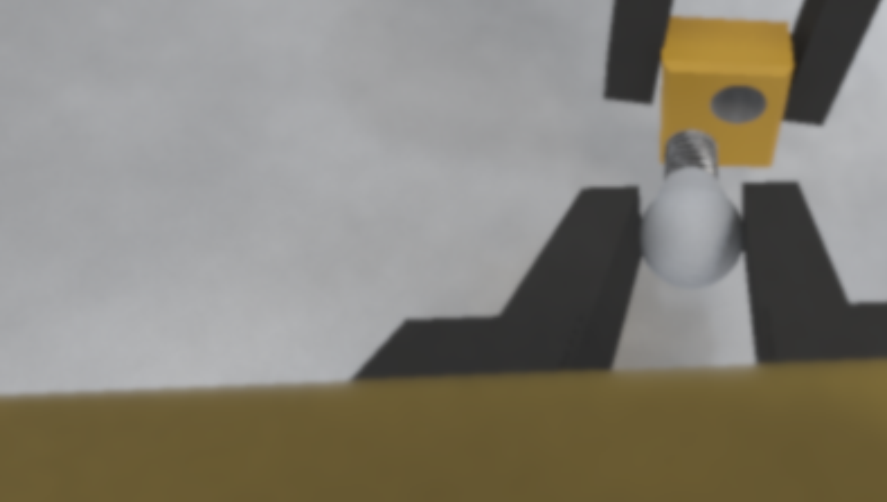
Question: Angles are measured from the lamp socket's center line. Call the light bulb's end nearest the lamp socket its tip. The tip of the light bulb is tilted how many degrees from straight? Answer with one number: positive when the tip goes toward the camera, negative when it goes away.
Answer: -5°
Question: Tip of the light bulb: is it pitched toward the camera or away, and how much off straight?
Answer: Away, 5°
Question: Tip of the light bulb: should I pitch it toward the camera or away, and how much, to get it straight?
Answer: Toward, 5°
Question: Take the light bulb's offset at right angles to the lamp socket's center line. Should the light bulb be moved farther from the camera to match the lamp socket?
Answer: No
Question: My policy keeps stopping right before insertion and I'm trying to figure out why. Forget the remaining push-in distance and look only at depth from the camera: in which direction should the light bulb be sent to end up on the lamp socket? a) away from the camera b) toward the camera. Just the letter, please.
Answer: b
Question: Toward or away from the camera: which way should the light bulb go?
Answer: Toward the camera
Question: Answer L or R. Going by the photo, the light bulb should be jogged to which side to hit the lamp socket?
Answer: R
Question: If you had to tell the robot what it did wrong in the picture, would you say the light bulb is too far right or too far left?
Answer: I'd say it's too far left.
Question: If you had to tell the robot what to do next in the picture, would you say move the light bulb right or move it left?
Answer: I'd say move it right.
